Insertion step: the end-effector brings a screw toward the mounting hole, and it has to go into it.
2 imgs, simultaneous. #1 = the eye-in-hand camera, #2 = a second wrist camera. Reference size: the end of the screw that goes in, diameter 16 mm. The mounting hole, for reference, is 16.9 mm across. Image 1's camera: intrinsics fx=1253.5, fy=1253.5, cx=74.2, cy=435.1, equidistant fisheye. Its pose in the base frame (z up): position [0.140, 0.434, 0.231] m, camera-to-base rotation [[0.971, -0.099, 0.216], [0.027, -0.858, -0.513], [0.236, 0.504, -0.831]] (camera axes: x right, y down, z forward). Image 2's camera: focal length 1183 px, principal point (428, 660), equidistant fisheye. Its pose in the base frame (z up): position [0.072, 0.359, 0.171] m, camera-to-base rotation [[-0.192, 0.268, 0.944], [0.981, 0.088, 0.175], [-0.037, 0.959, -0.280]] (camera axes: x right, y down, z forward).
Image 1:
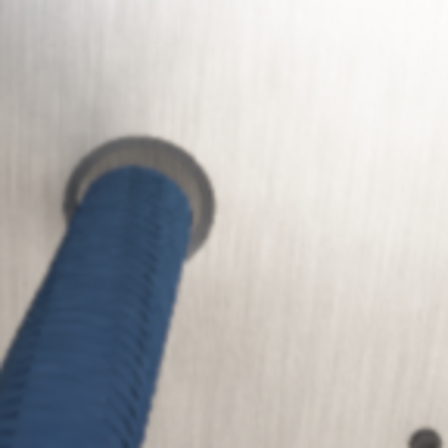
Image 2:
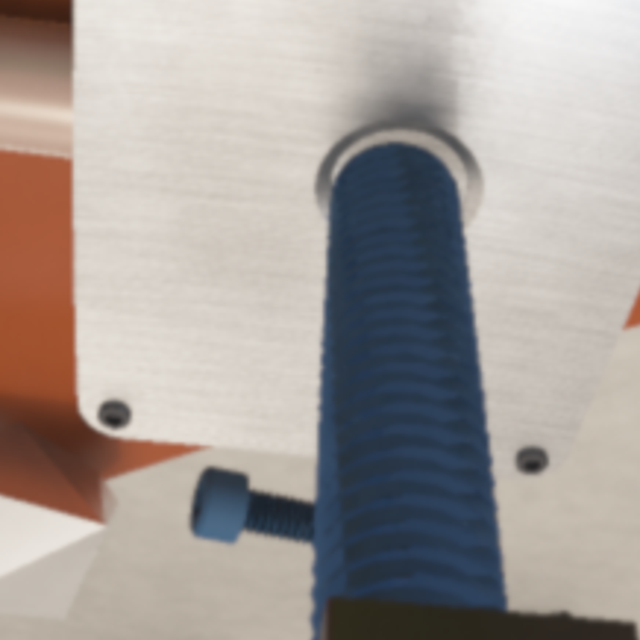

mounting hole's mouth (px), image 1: (139, 208)
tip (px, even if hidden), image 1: (135, 217)
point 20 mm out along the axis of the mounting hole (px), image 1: (139, 265)
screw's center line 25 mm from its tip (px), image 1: (109, 292)
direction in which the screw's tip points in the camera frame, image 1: [0.17, -0.50, 0.85]
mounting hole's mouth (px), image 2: (399, 190)
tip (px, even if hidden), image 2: (394, 195)
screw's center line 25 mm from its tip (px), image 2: (398, 308)
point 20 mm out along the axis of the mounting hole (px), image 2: (399, 293)
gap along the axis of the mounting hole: 2.0 mm
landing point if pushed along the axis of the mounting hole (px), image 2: (394, 186)
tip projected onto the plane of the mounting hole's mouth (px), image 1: (135, 212)
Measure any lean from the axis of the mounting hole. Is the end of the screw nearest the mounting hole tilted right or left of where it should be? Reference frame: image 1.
right
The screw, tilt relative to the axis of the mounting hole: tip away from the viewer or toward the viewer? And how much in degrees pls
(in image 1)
0°
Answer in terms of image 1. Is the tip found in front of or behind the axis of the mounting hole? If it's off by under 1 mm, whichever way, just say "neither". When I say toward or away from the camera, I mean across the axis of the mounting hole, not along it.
neither
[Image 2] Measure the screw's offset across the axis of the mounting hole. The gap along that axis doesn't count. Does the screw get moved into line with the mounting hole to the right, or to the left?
right
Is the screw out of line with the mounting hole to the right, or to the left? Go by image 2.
left
